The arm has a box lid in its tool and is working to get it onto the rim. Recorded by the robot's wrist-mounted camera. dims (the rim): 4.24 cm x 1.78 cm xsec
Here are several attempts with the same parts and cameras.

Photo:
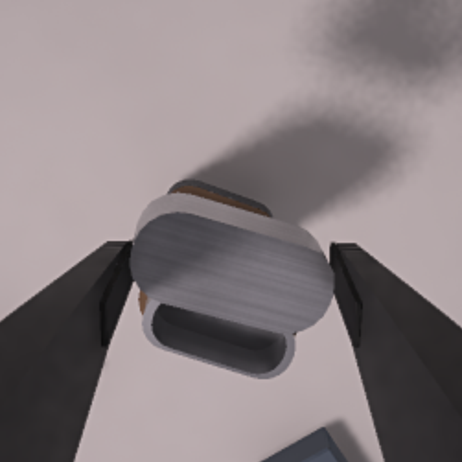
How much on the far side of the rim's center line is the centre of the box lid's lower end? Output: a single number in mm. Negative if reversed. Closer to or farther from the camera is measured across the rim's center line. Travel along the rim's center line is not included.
-28
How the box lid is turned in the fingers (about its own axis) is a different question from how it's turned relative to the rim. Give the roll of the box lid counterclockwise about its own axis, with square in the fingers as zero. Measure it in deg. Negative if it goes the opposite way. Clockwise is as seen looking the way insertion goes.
-17
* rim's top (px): x=219, y=335
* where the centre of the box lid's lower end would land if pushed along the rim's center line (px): x=229, y=235
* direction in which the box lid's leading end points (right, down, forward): [-0.12, -0.32, 0.94]

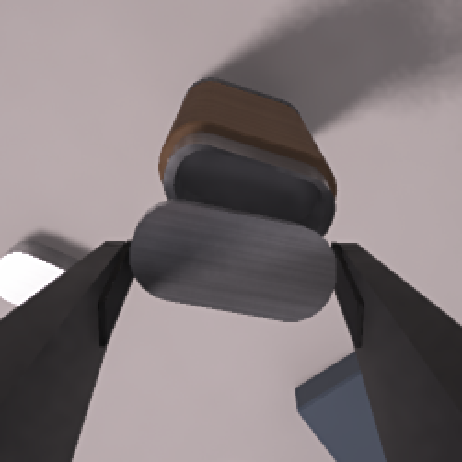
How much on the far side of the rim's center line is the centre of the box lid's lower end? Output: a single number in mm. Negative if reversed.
+14
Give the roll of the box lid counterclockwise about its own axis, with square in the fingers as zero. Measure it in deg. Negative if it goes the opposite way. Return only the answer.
-11
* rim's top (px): x=250, y=196
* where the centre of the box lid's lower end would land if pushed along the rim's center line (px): x=229, y=250
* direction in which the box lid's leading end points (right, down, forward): [-0.15, -0.10, 0.98]

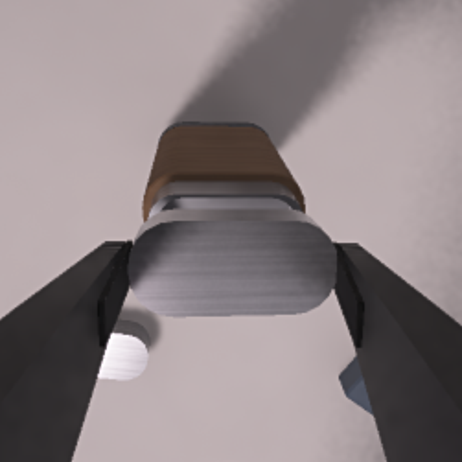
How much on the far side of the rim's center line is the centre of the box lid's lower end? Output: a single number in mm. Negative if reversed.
0
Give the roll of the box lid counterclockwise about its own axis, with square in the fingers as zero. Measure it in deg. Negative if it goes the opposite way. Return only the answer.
0
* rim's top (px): x=227, y=225
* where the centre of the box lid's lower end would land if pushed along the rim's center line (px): x=226, y=227
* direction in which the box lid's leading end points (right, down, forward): [-0.12, -0.20, 0.97]

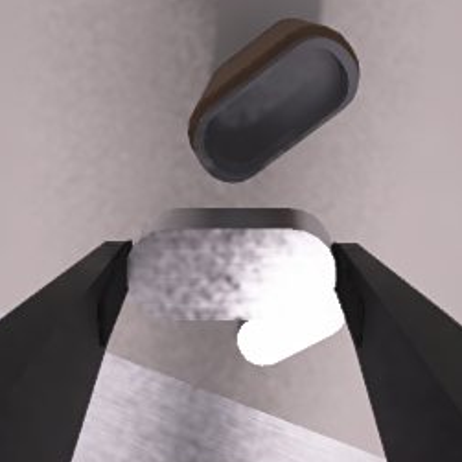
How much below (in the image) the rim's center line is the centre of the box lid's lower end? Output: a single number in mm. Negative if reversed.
+33
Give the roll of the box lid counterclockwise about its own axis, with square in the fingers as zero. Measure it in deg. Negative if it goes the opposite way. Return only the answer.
+2
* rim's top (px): x=275, y=112
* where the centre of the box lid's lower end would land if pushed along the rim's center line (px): x=235, y=249
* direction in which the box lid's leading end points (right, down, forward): [0.02, -0.33, 0.94]

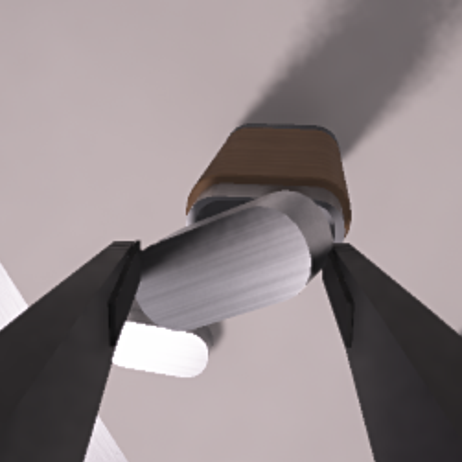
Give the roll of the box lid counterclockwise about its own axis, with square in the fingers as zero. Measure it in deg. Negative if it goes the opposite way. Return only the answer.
+26
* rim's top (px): x=264, y=230
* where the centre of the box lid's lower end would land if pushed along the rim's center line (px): x=250, y=230
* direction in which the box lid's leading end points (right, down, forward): [0.37, -0.27, 0.89]

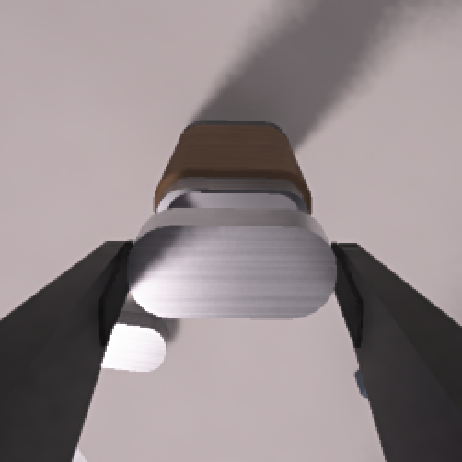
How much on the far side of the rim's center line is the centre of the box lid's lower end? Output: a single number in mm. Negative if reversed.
0
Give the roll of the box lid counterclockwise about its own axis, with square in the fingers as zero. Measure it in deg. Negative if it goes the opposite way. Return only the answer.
0
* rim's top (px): x=233, y=220
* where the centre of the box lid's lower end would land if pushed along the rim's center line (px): x=233, y=220
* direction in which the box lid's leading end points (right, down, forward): [-0.05, -0.29, 0.96]

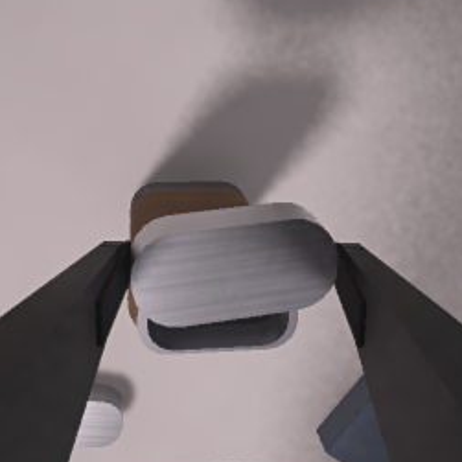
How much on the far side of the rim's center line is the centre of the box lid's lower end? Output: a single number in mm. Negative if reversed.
-21
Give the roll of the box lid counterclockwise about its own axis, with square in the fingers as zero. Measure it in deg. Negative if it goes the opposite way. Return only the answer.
+6
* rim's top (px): x=219, y=320
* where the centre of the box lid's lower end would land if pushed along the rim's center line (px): x=223, y=240
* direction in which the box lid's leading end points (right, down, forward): [-0.19, -0.29, 0.94]

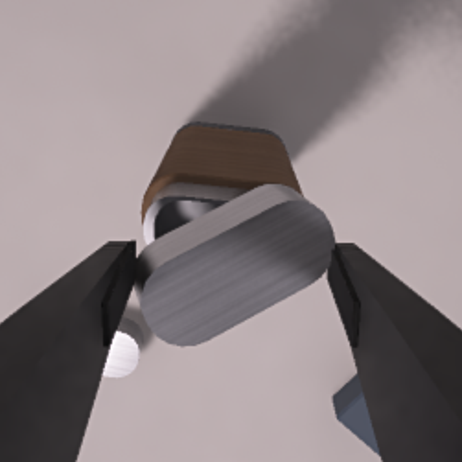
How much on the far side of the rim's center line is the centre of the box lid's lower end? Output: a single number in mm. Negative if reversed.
0
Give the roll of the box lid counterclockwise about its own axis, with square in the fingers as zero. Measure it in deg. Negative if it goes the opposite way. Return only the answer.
+25
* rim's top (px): x=225, y=233
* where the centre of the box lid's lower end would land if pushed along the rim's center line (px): x=225, y=233
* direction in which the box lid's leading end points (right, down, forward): [-0.31, -0.30, 0.90]
